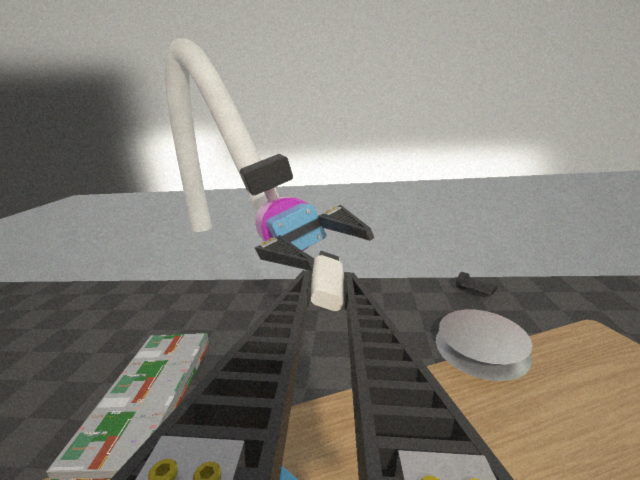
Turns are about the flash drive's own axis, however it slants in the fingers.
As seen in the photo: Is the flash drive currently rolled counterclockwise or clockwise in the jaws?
clockwise
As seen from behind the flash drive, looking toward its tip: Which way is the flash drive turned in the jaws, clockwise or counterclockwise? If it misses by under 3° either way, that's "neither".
clockwise
